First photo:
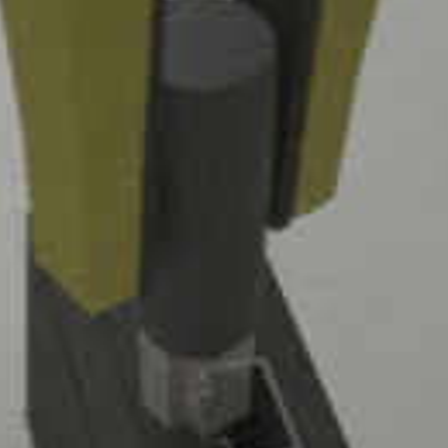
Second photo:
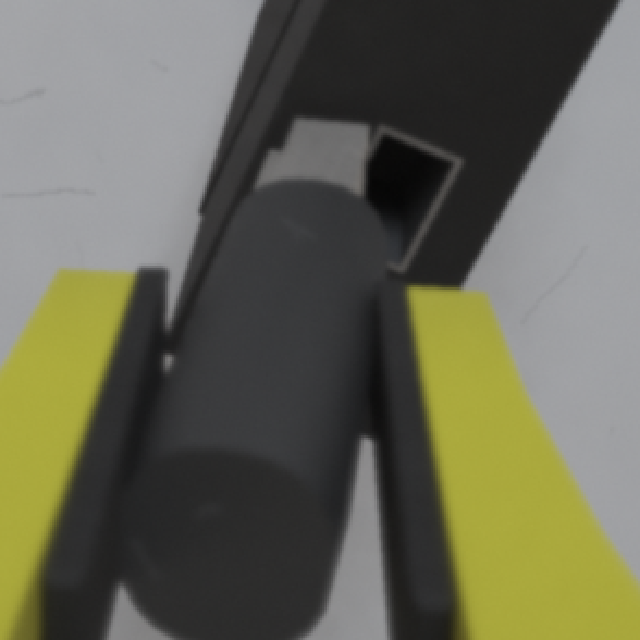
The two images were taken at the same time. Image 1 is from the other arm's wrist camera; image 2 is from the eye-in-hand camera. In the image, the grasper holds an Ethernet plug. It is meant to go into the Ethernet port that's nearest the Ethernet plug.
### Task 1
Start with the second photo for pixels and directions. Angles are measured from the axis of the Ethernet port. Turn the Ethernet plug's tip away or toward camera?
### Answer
toward
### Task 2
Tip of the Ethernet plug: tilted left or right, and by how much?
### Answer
Right by 3°
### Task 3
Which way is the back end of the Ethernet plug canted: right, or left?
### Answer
It's canted left.
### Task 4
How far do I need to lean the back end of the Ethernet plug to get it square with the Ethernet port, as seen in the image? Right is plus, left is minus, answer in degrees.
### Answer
3°
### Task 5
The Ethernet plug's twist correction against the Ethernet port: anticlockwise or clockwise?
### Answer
The twist correction is clockwise.
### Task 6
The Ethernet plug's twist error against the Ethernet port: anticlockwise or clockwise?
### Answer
The twist error is anticlockwise.
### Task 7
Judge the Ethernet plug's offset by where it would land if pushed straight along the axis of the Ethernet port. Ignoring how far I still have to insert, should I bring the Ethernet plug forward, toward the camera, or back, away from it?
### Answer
I should bring it back.
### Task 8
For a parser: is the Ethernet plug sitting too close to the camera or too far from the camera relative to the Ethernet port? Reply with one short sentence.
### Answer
It is too close to the camera.
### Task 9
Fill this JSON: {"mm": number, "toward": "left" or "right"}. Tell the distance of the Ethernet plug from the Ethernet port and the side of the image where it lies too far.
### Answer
{"mm": 6, "toward": "left"}
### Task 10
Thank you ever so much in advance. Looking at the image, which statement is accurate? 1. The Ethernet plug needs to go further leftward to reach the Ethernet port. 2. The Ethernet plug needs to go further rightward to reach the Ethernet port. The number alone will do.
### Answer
2
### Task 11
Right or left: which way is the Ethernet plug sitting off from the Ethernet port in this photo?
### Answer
left
